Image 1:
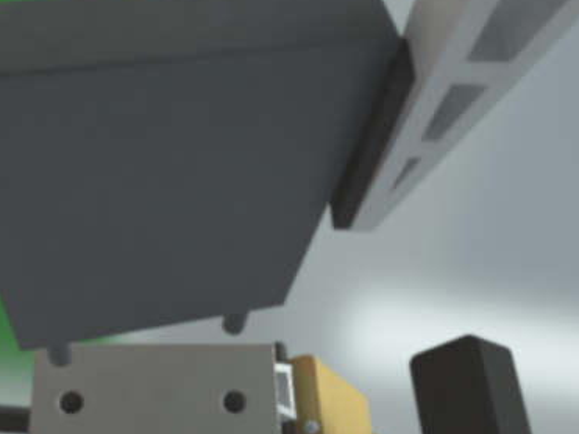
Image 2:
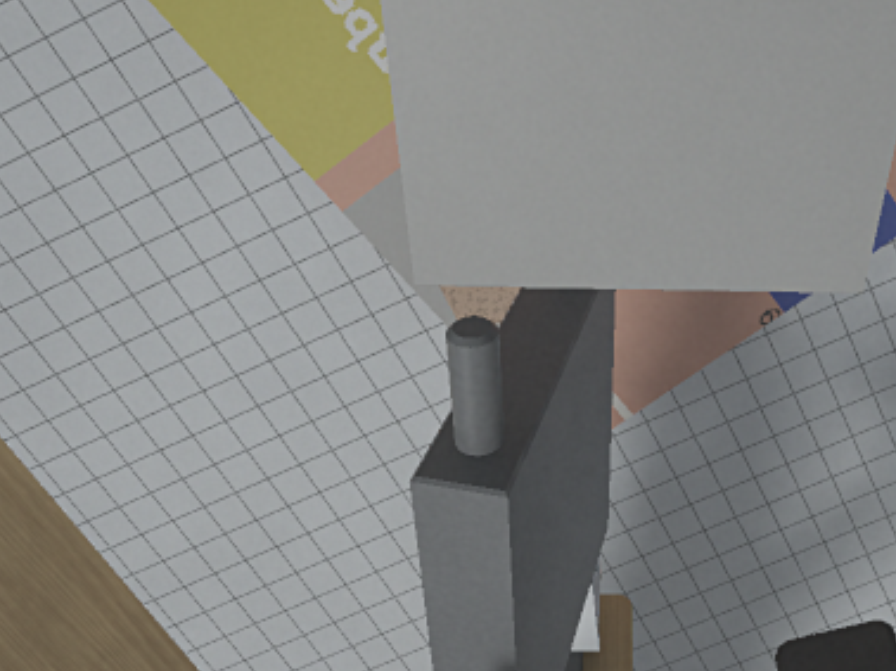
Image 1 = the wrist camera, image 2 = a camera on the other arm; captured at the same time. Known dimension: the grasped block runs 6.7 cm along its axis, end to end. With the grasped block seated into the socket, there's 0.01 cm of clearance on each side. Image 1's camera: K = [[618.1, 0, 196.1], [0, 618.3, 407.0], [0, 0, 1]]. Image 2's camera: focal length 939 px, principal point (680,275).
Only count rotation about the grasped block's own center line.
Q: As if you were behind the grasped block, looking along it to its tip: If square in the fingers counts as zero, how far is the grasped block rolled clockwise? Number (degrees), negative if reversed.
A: -12.1
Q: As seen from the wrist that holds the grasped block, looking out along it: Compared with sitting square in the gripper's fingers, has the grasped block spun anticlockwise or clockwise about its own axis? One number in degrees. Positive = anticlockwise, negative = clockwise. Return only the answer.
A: 12.1
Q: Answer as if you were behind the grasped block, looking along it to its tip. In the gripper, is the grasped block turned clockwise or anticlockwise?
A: Anticlockwise
